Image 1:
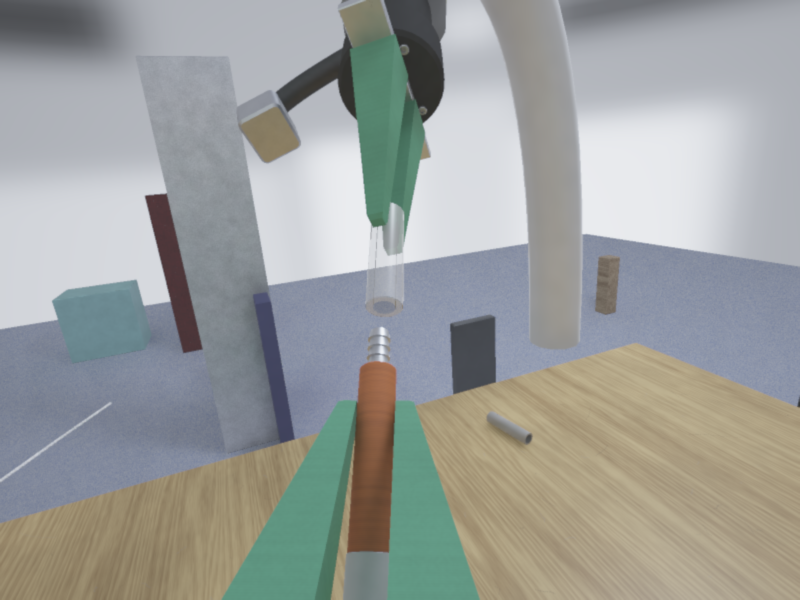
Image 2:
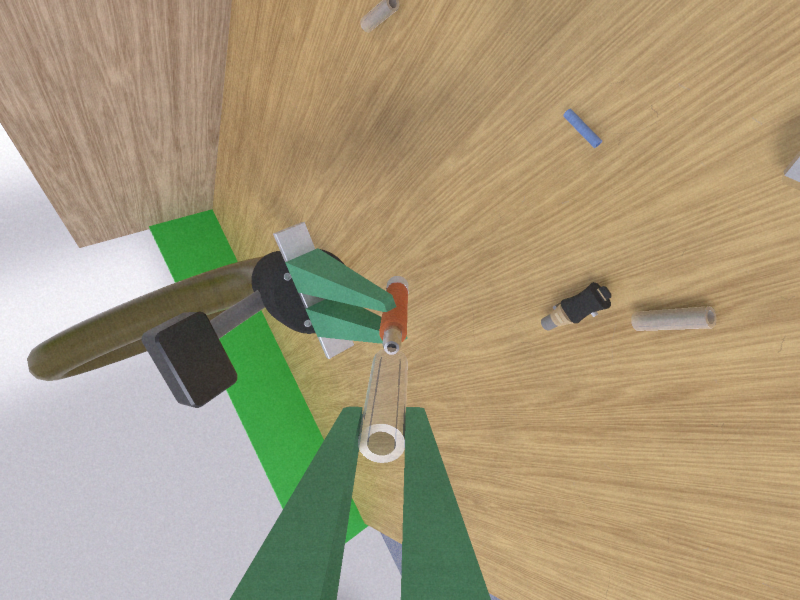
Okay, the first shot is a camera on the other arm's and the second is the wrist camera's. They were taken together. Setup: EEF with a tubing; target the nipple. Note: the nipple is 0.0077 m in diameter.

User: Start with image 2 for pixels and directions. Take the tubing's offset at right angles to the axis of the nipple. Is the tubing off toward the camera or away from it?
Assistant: away

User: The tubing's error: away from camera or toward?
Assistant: Away from the camera.

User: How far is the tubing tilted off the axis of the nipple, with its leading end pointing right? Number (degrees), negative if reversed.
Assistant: 0

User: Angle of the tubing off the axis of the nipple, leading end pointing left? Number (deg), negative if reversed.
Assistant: 0

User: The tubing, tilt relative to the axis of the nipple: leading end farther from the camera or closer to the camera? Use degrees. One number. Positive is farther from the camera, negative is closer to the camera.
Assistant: 0
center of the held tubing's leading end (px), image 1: [384, 307]
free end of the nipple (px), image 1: [379, 332]
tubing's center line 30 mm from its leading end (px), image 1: [386, 243]
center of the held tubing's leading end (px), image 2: [390, 363]
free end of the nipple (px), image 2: [391, 348]
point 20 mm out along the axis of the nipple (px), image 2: [389, 374]
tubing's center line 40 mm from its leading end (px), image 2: [382, 431]
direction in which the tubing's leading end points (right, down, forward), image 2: [0.03, -0.35, 0.93]
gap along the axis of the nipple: 10 mm
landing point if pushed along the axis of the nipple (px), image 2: [391, 351]
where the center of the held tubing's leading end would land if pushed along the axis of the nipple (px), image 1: [383, 331]
